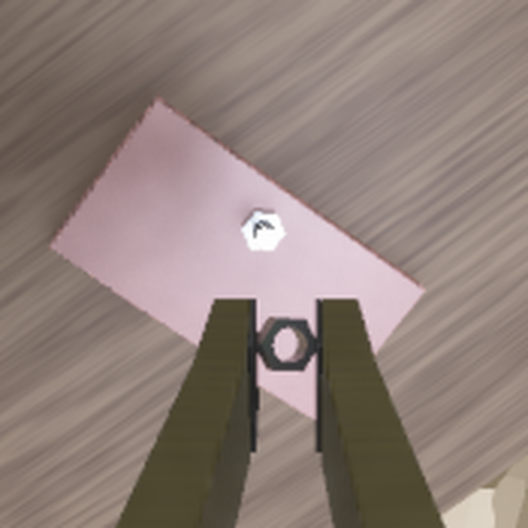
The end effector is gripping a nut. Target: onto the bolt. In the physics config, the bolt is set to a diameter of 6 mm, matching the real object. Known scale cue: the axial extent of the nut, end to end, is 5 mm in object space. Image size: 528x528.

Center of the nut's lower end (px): [280, 343]
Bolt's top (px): [267, 239]
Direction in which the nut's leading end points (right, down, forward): [-0.35, 0.16, 0.92]
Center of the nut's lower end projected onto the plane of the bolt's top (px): [240, 228]
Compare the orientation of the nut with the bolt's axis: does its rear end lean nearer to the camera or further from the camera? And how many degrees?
Unclear from this view: probably between 22 degrees nearer and 15 degrees further. A closer look or another angle would help.
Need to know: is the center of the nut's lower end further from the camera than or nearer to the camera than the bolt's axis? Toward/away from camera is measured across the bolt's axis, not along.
Nearer
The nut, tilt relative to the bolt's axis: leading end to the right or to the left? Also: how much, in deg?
Can't tell exactly from this view: somewhere between 30 degrees left and 5 degrees right. A closer look or another angle would help.
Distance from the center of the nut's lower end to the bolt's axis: 7.4 mm
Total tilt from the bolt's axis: 22 degrees
